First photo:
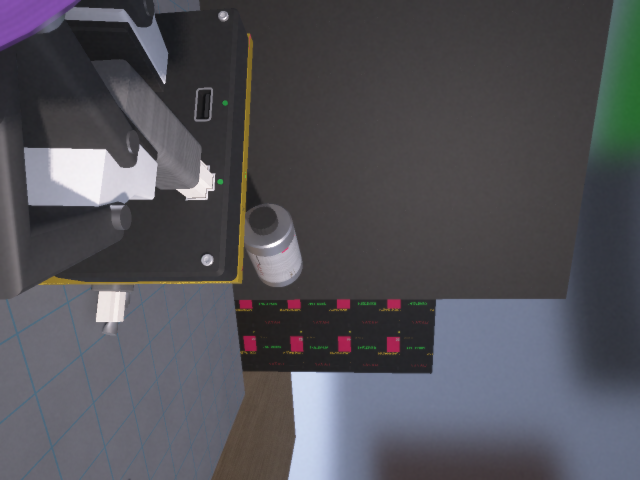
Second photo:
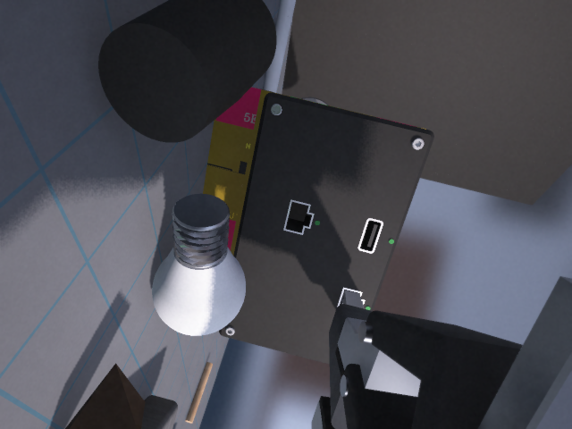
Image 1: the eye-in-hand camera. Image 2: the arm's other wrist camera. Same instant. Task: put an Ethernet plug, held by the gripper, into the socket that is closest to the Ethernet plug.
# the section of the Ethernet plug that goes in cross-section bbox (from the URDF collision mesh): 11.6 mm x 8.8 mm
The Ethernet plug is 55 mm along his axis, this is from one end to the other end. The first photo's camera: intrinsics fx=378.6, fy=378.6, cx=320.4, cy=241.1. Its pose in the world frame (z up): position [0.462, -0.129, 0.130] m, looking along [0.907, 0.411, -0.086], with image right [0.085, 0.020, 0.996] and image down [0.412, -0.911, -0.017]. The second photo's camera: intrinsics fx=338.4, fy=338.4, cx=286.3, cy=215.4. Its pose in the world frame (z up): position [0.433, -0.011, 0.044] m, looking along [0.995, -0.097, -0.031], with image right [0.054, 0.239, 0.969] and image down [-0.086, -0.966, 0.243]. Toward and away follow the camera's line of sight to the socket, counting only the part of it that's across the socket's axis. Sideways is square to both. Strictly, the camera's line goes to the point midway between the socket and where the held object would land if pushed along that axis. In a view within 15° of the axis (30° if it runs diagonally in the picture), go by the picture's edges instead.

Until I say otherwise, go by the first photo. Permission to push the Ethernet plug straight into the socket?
Yes. It's lined up and straight, so push it straight in.
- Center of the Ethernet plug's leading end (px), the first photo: (197,182)
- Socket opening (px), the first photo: (197,182)
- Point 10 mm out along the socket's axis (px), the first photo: (185,171)
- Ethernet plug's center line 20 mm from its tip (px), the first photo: (171,159)
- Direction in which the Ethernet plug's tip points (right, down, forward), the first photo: [0.09, 0.21, 0.97]
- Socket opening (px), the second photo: (348,303)
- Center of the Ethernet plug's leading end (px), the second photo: (348,303)
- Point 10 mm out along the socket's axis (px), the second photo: (350,316)
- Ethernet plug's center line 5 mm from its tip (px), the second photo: (349,309)
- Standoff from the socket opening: 0.02 cm
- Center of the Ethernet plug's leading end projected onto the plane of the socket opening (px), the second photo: (348,303)
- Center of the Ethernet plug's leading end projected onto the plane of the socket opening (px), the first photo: (198,182)
